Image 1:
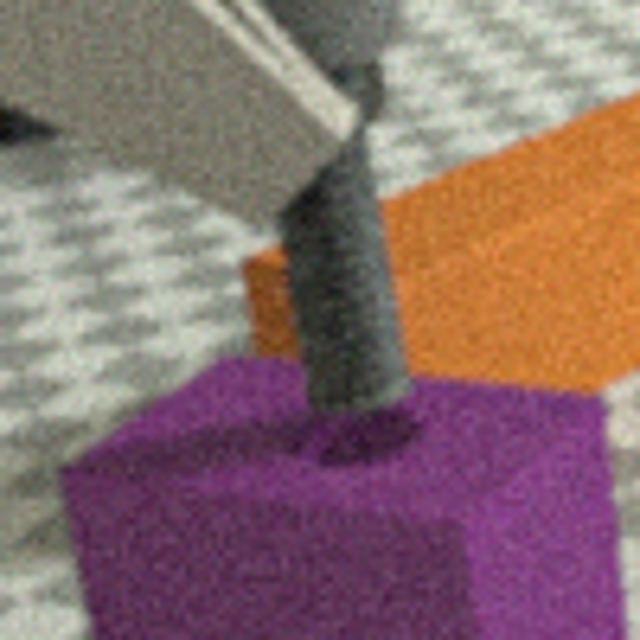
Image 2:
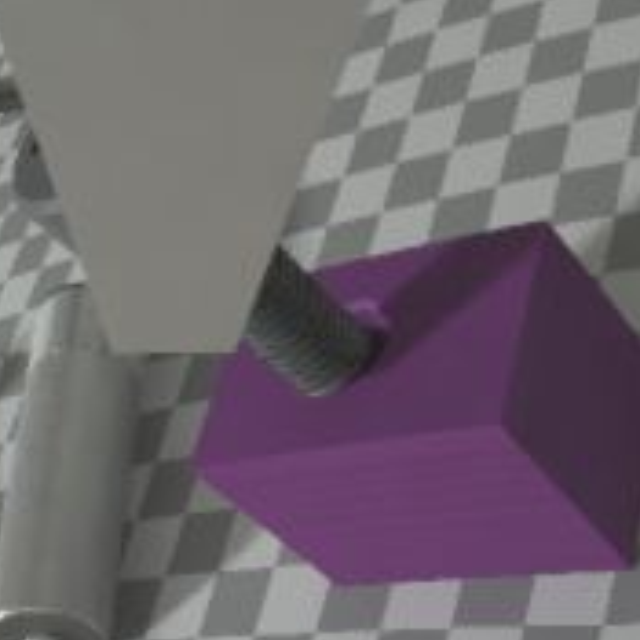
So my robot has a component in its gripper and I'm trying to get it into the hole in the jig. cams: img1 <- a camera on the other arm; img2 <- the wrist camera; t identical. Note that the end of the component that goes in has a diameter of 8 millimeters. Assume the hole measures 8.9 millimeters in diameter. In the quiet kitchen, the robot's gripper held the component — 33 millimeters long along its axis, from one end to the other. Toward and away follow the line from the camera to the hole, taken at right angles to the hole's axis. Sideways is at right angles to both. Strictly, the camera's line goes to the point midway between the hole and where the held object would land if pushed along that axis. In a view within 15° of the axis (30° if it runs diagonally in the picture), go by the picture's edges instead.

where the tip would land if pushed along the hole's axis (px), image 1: [362, 418]

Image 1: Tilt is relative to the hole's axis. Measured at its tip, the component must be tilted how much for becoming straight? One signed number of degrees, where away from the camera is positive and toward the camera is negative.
+2°

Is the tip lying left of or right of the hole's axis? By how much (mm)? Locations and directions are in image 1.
1 mm right

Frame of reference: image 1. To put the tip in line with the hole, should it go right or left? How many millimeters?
1 mm left
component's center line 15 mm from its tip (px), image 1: [324, 198]

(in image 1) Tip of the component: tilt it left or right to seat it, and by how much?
Left by 2°

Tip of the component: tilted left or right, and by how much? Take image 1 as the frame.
Right by 2°
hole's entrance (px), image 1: [353, 436]
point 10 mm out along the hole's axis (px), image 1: [334, 306]
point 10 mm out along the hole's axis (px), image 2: [273, 280]
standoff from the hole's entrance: 2 mm
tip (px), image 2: [331, 360]
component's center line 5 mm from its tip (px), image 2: [298, 328]
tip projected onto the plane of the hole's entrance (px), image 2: [343, 371]
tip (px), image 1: [359, 395]
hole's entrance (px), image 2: [342, 345]
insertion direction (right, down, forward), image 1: [0.11, 0.94, 0.33]

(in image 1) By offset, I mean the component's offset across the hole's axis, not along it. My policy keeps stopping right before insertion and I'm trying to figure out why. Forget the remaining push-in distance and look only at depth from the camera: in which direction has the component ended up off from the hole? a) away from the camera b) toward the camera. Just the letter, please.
a

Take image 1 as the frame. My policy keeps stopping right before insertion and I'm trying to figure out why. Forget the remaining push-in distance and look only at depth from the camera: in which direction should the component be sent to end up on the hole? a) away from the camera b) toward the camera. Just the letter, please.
b
